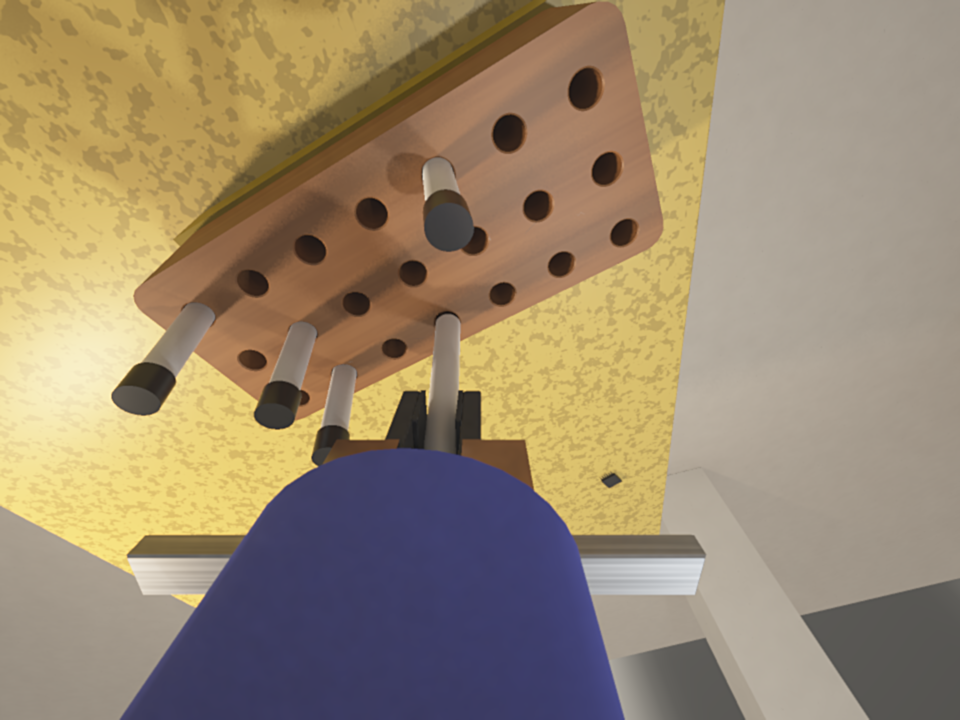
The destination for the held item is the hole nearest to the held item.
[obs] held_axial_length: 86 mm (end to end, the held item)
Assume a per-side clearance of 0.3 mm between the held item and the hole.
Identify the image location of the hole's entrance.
[446, 322]
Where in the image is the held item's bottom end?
[448, 323]
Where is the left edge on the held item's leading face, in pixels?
[437, 323]
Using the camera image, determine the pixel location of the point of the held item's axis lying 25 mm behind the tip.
[445, 362]
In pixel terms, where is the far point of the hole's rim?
[448, 333]
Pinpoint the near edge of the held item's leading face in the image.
[447, 314]
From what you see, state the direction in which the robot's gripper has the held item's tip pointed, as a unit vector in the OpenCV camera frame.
[-0.02, -0.68, 0.74]
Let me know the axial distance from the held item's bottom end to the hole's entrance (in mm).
1.8 mm
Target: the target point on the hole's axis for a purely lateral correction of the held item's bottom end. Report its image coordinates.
[447, 325]
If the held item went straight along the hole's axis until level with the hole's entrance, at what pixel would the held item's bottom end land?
[447, 320]
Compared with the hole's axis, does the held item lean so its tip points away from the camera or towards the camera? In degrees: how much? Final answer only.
Towards, 3°
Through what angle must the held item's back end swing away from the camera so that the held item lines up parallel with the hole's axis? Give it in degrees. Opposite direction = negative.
-3
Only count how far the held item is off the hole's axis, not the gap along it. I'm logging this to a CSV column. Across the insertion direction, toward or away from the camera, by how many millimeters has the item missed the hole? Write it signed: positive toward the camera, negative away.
0.9
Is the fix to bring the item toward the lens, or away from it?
Away from the lens, 0.9 mm.
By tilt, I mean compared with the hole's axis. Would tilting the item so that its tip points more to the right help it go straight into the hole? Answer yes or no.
no
